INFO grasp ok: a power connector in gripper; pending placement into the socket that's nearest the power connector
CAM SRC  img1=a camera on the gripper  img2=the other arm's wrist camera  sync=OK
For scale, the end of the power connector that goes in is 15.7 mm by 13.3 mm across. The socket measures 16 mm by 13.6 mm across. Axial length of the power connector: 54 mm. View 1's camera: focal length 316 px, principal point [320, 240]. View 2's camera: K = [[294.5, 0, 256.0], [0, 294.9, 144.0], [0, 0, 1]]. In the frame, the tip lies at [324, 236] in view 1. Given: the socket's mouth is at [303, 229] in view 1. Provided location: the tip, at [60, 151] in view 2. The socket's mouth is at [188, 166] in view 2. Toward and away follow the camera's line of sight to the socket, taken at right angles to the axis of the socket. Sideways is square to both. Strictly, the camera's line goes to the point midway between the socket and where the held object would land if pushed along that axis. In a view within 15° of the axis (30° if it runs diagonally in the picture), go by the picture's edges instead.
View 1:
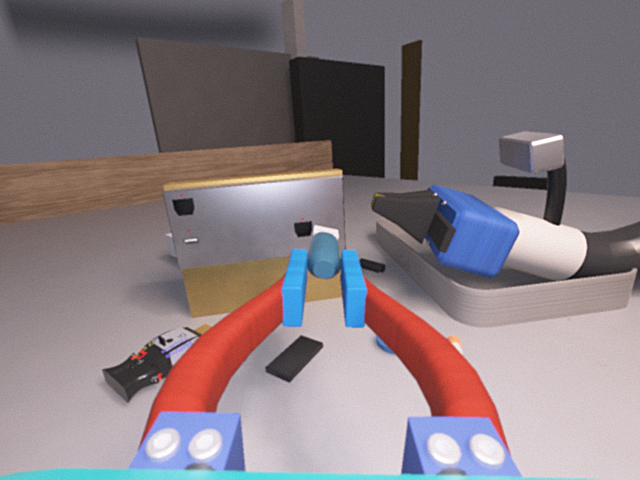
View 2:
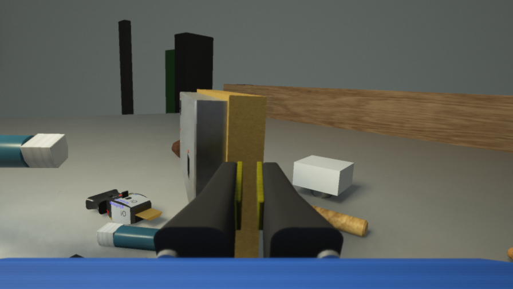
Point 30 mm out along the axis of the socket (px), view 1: [308, 239]
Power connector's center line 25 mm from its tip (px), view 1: [324, 249]
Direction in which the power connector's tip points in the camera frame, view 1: [0.01, -0.32, 0.95]
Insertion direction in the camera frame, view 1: [-0.17, -0.29, 0.94]
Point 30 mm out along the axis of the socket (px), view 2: [136, 168]
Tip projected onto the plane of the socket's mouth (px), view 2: [189, 149]
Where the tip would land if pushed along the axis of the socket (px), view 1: [310, 215]

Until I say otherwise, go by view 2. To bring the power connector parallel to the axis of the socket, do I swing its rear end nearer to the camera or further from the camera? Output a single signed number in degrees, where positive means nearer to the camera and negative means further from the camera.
10

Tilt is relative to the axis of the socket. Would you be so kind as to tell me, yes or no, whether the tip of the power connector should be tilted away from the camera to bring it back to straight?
Yes

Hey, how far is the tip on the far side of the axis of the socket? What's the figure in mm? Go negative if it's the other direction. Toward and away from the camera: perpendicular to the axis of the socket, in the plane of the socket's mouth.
-9.7

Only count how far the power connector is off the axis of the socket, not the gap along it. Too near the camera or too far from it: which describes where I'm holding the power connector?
Too near the camera.

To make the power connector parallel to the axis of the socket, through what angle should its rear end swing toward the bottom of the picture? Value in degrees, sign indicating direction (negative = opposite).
2

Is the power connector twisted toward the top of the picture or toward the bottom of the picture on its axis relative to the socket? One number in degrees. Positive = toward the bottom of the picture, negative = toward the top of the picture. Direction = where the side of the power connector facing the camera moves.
15

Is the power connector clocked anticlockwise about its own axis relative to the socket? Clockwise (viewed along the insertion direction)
No
